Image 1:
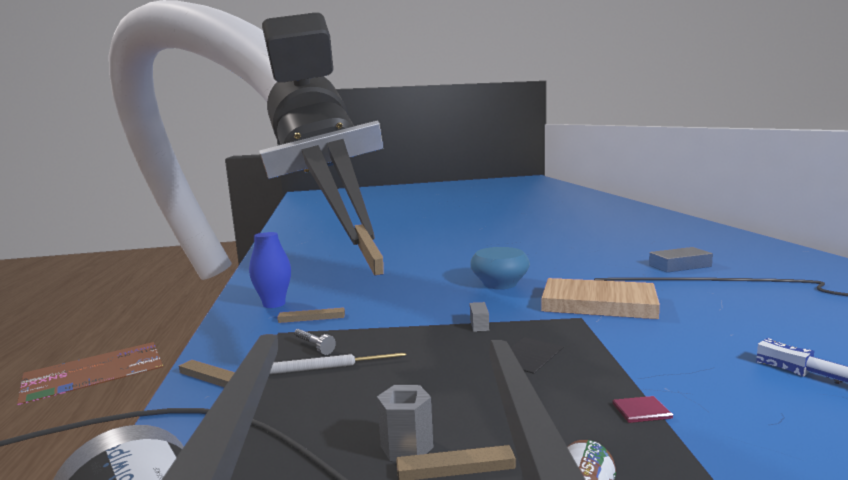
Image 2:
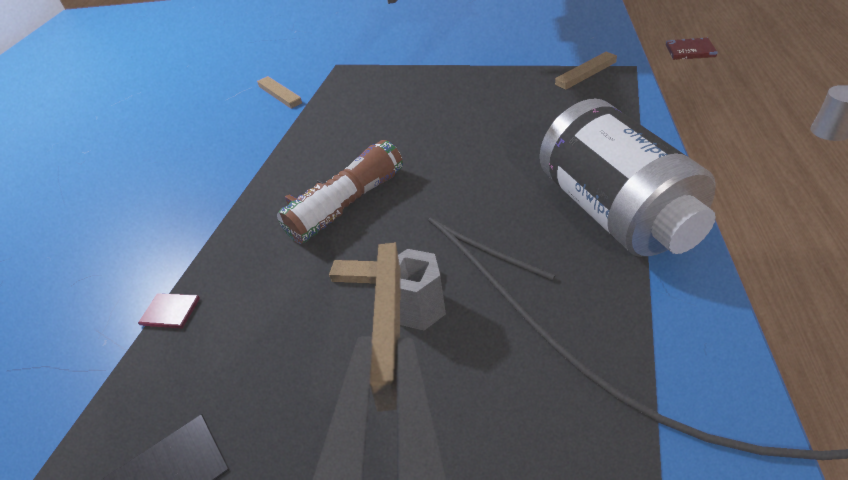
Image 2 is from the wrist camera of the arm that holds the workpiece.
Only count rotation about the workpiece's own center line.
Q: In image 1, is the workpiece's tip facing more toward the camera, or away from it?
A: toward

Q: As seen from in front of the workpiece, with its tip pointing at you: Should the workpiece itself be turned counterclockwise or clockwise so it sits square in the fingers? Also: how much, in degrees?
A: 10° counterclockwise

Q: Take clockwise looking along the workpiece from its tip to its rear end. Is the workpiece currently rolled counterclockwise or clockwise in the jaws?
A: clockwise

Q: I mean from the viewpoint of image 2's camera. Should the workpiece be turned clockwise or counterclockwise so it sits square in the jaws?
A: clockwise
